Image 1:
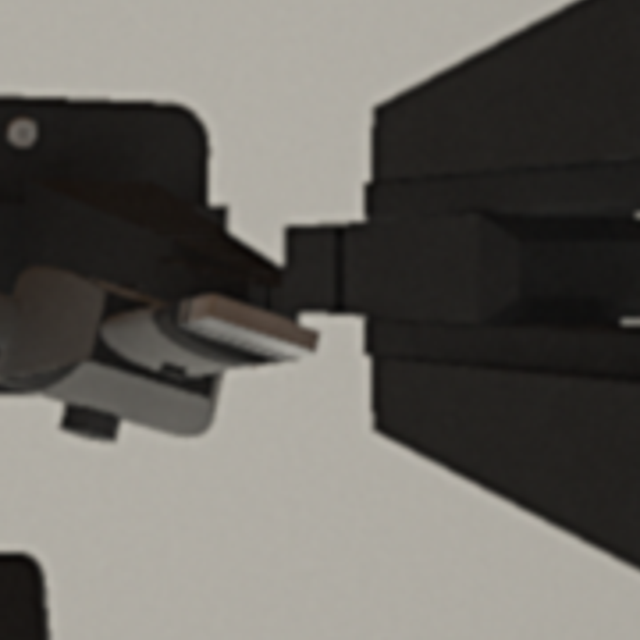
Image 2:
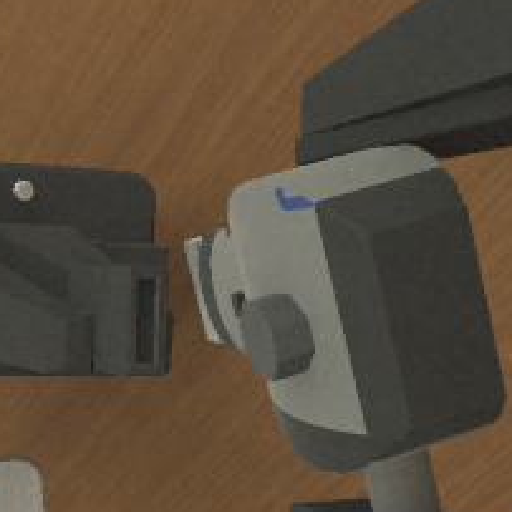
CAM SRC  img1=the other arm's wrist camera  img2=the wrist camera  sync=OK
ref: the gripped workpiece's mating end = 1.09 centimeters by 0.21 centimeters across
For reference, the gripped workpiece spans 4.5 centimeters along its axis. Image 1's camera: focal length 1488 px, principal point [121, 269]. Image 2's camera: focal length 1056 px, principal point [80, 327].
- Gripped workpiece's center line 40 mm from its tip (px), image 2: [400, 313]

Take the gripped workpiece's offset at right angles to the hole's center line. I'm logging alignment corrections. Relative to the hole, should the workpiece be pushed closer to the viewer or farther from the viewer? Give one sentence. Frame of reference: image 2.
It should be pushed farther from the viewer.

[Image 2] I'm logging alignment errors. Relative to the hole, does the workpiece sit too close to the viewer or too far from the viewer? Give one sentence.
It sits too close to the viewer.
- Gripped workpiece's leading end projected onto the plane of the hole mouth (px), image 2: [114, 288]
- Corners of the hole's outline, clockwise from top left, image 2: [140, 278], [157, 278], [154, 363], [137, 363]

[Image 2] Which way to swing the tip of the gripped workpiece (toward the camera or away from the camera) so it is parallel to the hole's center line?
Toward

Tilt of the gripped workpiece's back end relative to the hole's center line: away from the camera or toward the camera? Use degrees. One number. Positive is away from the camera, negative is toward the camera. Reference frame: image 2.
-7
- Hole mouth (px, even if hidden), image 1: [376, 269]
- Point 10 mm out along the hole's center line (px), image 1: [306, 269]
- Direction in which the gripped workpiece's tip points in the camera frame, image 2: [-0.23, -0.08, 0.97]
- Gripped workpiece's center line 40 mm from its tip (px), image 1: [88, 358]

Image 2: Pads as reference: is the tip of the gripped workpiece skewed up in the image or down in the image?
Up
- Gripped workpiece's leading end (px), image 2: [204, 288]
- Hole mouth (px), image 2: [147, 321]

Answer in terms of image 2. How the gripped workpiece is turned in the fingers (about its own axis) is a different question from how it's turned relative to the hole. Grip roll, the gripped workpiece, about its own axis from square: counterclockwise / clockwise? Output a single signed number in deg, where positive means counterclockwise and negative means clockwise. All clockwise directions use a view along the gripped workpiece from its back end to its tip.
17

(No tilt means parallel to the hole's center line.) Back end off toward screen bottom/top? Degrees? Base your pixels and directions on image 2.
Toward screen bottom, 3°

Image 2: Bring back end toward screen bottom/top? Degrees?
Toward screen top, 3°

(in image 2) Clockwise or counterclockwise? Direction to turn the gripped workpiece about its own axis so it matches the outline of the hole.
Clockwise

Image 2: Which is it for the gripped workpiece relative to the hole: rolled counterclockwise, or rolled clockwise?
Counterclockwise
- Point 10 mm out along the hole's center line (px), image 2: [181, 323]
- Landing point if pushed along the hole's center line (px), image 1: [429, 337]
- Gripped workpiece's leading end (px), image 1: [267, 325]

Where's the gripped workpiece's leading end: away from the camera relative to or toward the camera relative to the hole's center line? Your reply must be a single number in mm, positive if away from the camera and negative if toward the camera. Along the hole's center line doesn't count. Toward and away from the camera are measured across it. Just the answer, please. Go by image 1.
4.4

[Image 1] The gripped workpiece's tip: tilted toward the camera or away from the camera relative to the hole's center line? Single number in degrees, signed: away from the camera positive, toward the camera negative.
2

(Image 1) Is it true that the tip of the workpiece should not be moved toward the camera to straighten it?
No
